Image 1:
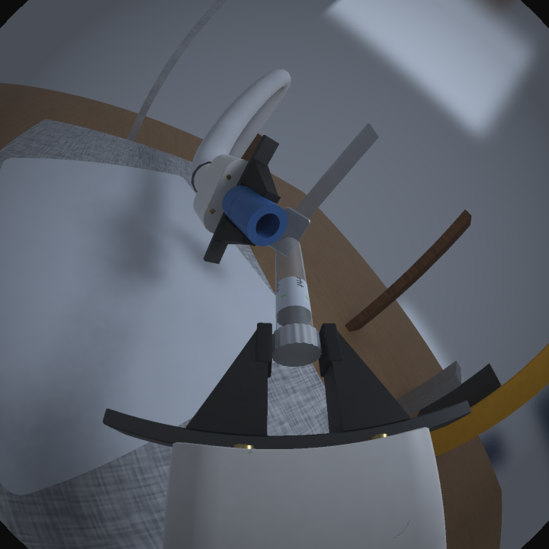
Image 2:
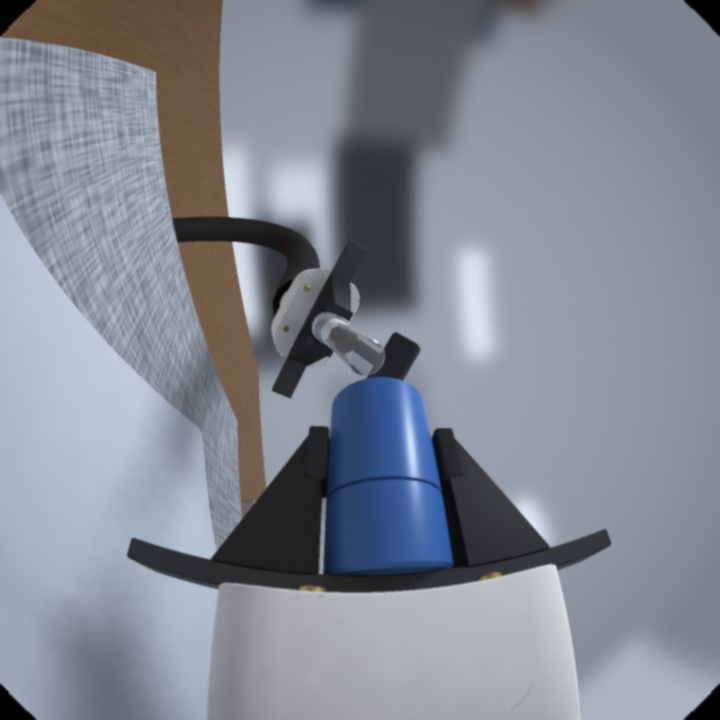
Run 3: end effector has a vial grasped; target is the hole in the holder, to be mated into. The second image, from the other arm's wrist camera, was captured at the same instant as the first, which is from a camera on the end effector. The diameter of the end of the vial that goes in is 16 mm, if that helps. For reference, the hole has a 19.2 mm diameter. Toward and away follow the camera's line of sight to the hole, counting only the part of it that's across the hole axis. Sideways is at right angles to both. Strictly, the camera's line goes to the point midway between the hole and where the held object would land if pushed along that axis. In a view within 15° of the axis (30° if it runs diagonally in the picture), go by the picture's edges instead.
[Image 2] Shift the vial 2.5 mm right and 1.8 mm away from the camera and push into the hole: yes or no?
No. Tilt the vial's tail end 19.7° right and 21.8° towards the camera, pivoting on its leading end. Then make that move, and guide it straight in.
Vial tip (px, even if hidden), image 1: (287, 247)
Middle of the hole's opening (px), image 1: (268, 226)
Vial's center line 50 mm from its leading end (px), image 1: (293, 307)
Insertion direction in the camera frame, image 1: [-0.49, -0.54, 0.68]
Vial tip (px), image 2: (367, 358)
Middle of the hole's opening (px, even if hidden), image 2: (377, 410)
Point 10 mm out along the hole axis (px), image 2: (376, 390)
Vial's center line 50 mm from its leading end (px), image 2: (337, 334)
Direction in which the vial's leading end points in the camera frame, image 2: [0.32, 0.27, -0.91]
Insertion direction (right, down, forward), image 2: [0.01, 0.64, -0.77]
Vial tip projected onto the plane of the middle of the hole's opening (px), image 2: (370, 407)
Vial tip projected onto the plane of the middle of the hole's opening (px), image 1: (267, 229)
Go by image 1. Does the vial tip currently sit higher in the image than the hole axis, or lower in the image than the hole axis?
Lower
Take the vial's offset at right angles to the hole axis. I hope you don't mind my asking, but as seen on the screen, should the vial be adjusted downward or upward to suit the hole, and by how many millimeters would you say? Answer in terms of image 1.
Upward, 2.2 mm
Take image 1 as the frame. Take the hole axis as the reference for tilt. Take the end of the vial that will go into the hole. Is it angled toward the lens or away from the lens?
Away from the lens
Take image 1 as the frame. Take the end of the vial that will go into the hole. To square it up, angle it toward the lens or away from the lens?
Toward the lens
